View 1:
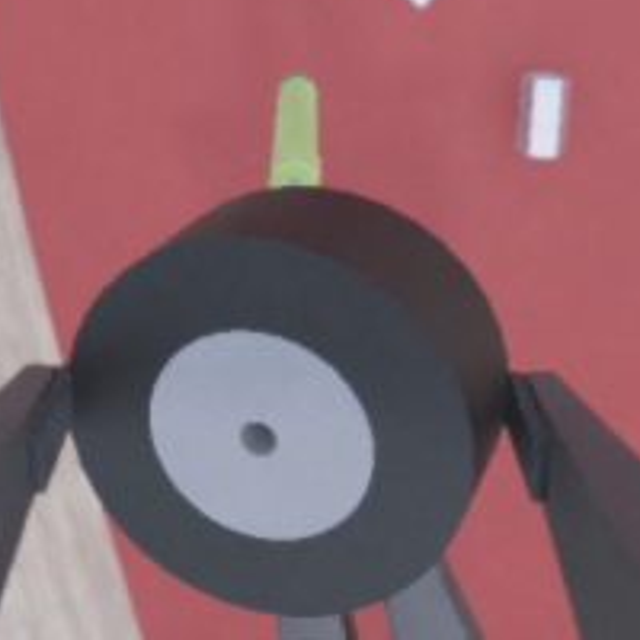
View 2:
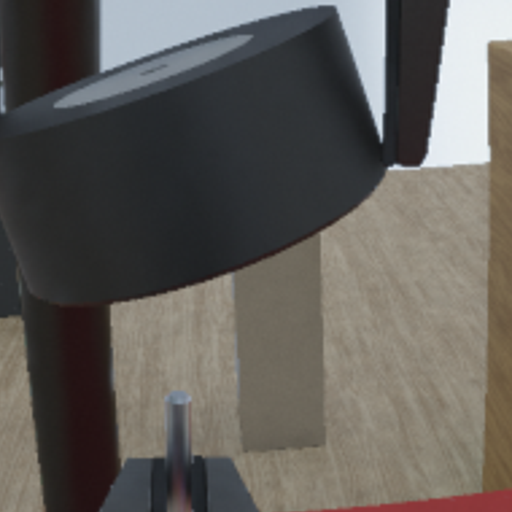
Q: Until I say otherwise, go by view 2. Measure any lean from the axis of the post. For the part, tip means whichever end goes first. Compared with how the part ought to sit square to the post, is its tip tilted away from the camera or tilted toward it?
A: Toward it

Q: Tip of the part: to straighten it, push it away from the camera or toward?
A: Away

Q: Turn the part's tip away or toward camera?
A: away

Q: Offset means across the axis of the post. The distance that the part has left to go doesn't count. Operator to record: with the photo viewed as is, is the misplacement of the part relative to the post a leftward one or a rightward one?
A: Rightward

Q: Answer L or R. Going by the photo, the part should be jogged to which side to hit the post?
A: L

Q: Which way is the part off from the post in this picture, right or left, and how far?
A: Right, 4 mm

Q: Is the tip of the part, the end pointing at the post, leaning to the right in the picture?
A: Yes
